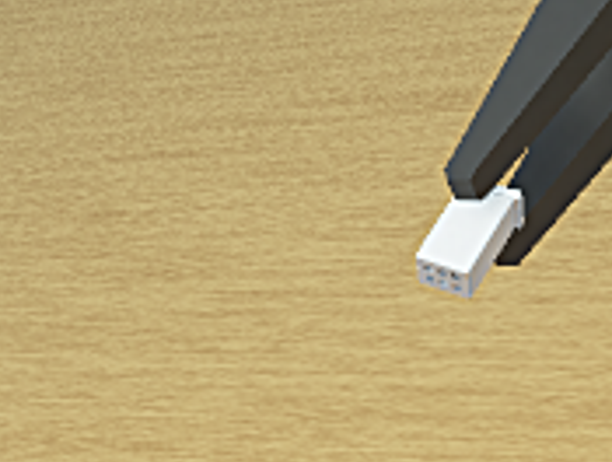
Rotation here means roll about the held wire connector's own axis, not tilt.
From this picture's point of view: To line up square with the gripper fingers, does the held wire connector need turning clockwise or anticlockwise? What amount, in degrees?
20° anticlockwise
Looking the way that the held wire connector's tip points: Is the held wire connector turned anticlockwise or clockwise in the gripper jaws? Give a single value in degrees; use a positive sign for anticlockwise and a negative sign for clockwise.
20
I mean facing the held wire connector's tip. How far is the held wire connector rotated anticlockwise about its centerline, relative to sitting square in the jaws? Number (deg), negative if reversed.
-20
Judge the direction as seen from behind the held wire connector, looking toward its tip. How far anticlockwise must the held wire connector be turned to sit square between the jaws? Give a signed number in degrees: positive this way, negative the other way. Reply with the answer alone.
-20
